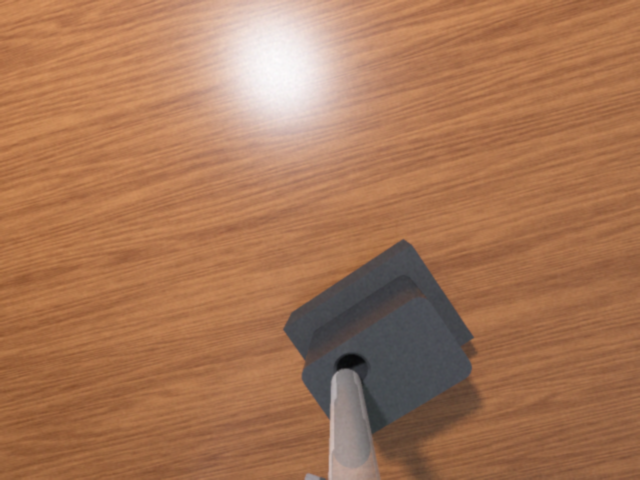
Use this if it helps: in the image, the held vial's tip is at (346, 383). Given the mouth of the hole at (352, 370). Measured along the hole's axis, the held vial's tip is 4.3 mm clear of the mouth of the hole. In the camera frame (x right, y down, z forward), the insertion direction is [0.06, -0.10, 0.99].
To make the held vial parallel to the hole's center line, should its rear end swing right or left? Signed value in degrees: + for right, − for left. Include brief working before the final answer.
Leading end at (346, 383)
50 mm back along its center line: (349, 428)
If it were straight, that would be at (344, 447)
The difference has a component of 5.2 px right
At about 2.54 px/mm, that's 5.2 / 2.54 = 2.0 mm
Its rear end leans asin(2.0 / 50) = 2° that way, so its leading end points left
Answer: -2
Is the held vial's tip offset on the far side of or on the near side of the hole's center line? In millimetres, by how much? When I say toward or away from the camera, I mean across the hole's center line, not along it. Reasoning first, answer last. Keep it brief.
Leading end at (346, 383), hole at (352, 370)
Gap along the axis ≈ 4.3 mm
Pushed straight in, it lands at (346, 379)
Its miss has a component of 9.1 px to the far side
Scale that way ≈ 1.75 px/mm
Offset = 9.1 / 1.75 = 5.2 mm
Answer: Far side, 5.2 mm
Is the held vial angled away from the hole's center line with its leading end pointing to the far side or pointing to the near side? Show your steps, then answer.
Leading end at (346, 383)
50 mm back along its center line: (349, 428)
If it were straight, that would be at (344, 447)
The difference has a component of 17.9 px to the near side
At about 2.38 px/mm, that's 17.9 / 2.38 = 7.5 mm
Its rear end leans asin(7.5 / 50) = 9° that way, so its leading end points to the far side
Answer: Far side
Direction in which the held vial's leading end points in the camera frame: [0.02, 0.05, 1.00]
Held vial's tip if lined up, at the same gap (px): (352, 374)
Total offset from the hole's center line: 6.1 mm
